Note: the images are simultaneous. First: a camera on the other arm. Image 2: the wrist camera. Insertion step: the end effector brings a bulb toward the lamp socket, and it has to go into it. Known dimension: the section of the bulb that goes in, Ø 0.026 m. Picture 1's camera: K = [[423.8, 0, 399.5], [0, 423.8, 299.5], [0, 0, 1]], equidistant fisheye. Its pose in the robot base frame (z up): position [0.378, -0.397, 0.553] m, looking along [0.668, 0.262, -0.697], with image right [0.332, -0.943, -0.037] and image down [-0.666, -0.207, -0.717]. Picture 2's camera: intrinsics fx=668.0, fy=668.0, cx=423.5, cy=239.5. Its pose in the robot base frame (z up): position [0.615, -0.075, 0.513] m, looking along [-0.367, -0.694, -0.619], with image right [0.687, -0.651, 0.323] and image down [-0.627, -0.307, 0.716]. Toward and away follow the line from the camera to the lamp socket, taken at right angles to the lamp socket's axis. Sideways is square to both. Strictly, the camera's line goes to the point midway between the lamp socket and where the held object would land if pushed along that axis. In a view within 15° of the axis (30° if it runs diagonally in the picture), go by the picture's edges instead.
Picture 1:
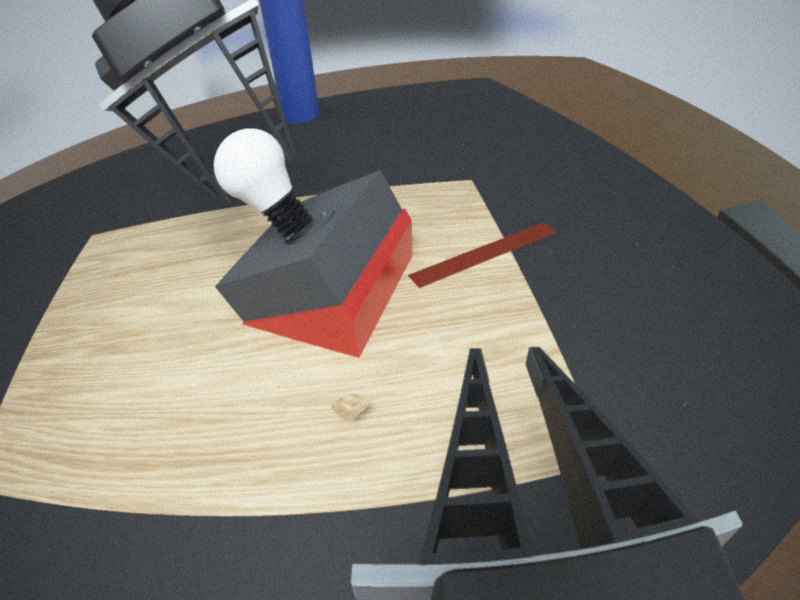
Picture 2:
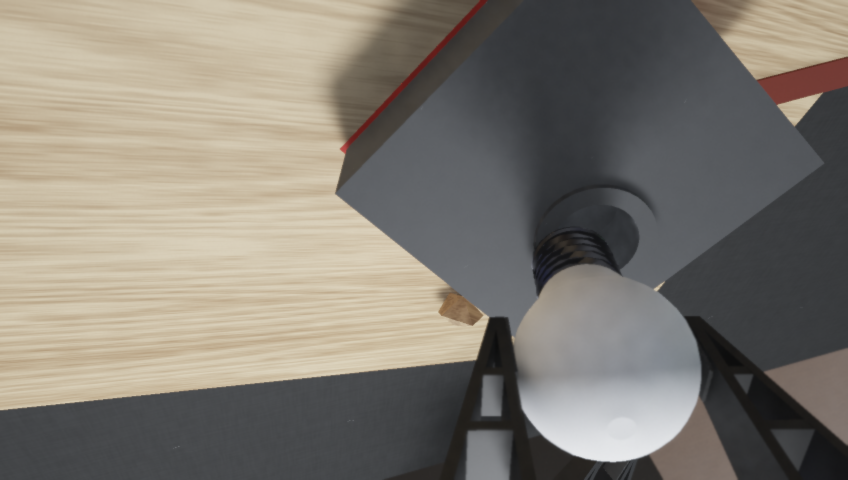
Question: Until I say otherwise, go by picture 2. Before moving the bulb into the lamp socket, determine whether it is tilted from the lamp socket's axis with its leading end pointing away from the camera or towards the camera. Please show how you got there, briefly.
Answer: If it were straight, the bulb would be seen about 34° from end-on
It's seen about 30° from end-on
Its tail end leans 34 - 30 = 4° towards the camera, so its leading end points away from the camera
=> away

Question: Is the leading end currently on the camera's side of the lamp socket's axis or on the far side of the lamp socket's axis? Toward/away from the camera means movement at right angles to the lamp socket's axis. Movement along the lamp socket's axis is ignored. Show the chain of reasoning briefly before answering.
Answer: Picture 2: leading end at x=571, y=260, lamp socket at x=596, y=242
Picture 1: leading end at x=299, y=230, lamp socket at x=308, y=223
Let g be the gap along the axis, d the offset away from picture 2's camera, and s the offset to the right in picture 2
s ≈ -9.2 mm
In picture 2 it looks 2.3 mm out along the axis: 0.55 g + 0.83 d + 0.03 s = 2.3
In picture 1 it looks -0.4 mm out along the axis: 0.97 g - 0.24 d + 0.1 s = -0.4
Solving: g = 1.1 mm, d = 2.4 mm
=> far side

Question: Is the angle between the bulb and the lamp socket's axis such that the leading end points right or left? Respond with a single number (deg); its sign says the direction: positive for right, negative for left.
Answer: +1

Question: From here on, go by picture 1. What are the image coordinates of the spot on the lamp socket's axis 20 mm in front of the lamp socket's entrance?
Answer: x=292, y=199

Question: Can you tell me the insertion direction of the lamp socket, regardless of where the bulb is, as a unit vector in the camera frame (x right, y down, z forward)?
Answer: [0.45, 0.73, 0.51]

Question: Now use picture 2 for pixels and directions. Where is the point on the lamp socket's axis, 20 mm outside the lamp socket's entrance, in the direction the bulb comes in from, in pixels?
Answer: x=611, y=277

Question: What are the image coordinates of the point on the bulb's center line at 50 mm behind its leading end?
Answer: x=599, y=354

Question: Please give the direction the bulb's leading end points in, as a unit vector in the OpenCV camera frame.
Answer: [0.05, -0.45, 0.89]

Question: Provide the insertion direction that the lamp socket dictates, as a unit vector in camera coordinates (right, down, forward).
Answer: [0.00, -0.50, 0.86]

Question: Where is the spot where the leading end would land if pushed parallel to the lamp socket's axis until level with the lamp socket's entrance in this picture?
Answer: x=570, y=258

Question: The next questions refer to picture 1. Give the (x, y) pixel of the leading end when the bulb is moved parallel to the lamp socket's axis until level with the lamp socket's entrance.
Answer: x=300, y=232
